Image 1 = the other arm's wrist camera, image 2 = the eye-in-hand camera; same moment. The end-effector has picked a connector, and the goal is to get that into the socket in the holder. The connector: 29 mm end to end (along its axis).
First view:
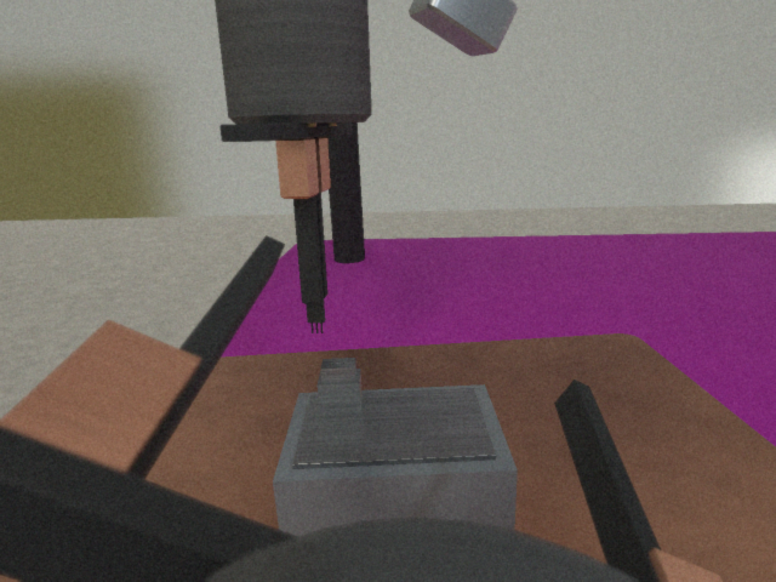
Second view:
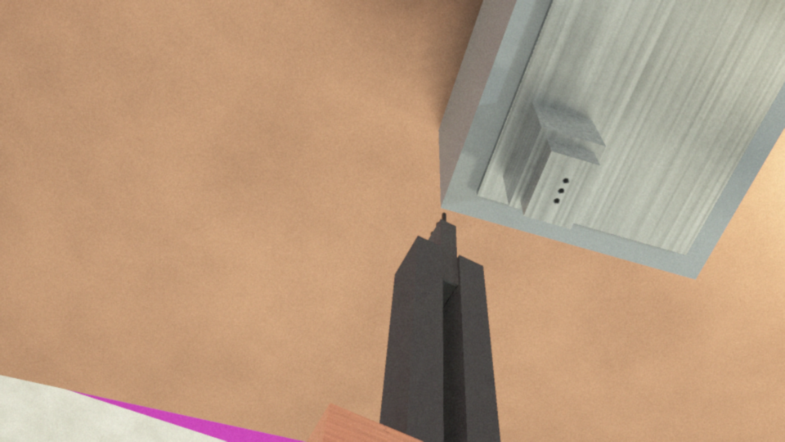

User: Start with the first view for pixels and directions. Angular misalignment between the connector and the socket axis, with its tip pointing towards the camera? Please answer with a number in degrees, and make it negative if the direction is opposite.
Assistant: 1

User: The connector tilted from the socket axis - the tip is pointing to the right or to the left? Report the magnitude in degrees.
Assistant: 1° left

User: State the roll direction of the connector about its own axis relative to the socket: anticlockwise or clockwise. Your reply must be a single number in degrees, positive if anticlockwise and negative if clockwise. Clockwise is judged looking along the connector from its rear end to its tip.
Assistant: -10

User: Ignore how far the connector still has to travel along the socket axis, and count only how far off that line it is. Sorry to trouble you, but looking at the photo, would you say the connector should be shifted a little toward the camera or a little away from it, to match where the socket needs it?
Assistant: toward

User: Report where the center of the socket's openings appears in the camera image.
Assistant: [338, 363]

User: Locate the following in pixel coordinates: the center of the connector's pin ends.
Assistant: [317, 333]

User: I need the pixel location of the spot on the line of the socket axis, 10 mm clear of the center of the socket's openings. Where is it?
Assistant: [336, 344]

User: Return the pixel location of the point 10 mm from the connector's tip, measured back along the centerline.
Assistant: [316, 315]

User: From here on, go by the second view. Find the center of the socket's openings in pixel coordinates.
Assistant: [561, 191]

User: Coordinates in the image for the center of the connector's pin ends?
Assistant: [438, 223]

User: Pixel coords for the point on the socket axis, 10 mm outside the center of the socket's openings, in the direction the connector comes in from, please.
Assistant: [568, 213]

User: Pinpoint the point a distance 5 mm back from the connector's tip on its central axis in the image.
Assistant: [438, 235]

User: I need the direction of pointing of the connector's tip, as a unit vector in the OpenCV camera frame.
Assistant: [0.06, -0.46, 0.89]

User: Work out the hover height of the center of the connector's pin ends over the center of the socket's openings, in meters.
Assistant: 0.006

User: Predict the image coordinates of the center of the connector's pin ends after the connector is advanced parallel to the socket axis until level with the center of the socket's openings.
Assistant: [438, 210]

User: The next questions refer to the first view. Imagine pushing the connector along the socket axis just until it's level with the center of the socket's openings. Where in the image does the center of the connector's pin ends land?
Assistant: [318, 344]
